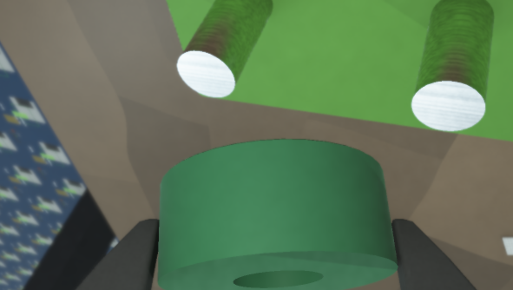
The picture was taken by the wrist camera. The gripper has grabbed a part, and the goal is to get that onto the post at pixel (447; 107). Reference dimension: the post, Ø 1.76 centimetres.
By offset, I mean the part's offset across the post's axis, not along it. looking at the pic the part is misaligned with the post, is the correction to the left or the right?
to the right
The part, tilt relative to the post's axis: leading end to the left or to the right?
Left
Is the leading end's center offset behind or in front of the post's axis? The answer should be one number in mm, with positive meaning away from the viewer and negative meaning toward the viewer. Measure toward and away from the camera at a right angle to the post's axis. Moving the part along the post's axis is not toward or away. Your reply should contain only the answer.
-0.5
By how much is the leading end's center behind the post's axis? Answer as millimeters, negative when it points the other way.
-0.5
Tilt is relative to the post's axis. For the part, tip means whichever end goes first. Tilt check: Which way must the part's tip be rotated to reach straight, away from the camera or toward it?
The tip must be rotated 13° away from the camera.
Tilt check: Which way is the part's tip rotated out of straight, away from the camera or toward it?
The tip is rotated 13° toward the camera.
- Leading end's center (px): x=272, y=186
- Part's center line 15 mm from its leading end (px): x=276, y=253
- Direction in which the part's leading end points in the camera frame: [-0.06, -0.92, 0.39]
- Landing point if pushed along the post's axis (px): x=314, y=74
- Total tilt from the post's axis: 24 degrees
